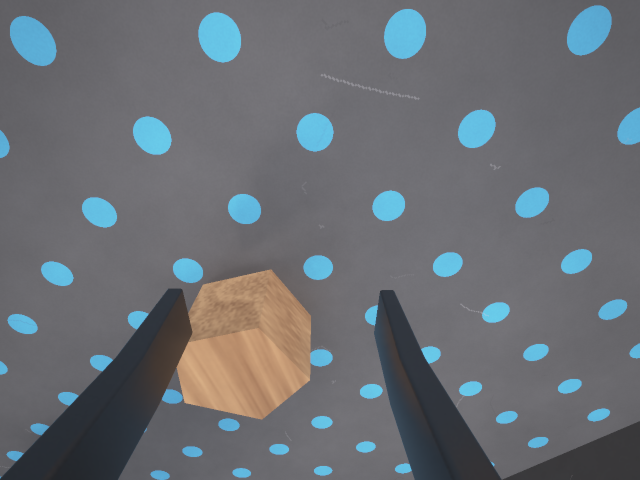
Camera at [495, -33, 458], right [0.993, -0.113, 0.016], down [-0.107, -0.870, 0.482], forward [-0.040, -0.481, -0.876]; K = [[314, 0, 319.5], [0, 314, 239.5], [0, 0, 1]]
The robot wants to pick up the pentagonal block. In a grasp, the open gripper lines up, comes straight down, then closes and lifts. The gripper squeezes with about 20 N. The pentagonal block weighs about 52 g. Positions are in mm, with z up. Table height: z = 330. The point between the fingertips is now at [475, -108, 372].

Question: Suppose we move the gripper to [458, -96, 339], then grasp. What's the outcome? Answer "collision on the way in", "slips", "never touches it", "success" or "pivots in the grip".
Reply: never touches it

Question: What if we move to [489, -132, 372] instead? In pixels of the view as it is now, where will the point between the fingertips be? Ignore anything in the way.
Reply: [329, 357]

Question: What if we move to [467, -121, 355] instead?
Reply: [274, 310]
